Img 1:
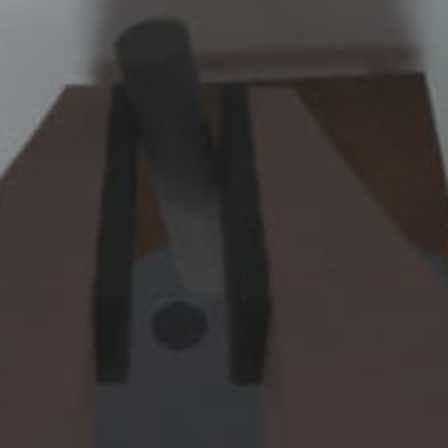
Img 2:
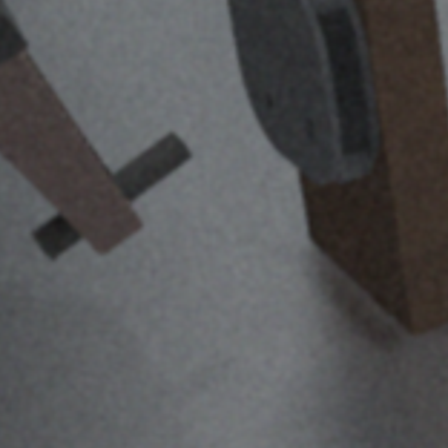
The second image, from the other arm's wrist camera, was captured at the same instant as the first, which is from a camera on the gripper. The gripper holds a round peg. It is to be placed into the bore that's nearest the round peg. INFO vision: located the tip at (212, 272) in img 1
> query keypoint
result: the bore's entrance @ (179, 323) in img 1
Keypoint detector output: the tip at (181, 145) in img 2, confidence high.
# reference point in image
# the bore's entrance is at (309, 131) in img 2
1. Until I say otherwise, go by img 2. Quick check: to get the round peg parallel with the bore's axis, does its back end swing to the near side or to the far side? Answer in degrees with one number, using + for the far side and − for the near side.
1
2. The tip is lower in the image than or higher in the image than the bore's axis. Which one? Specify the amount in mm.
higher, 5 mm
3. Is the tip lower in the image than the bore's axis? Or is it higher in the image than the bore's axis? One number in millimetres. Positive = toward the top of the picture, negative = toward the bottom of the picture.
5
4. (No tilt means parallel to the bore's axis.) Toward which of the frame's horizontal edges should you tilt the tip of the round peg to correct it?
Toward the bottom edge
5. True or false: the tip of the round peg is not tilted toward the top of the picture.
False
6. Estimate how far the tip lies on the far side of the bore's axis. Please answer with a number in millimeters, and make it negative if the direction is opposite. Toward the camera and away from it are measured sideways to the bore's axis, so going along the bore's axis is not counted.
2
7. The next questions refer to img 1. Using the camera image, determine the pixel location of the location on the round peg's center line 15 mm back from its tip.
(184, 165)
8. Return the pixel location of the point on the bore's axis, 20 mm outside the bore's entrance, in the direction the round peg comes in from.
(171, 253)
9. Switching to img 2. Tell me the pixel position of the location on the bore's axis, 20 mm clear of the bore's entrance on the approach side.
(208, 165)
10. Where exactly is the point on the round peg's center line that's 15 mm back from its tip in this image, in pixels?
(111, 195)
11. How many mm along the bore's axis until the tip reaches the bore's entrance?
23 mm
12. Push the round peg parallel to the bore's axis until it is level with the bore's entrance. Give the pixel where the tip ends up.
(298, 107)
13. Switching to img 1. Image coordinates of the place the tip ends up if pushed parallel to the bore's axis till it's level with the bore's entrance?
(215, 351)
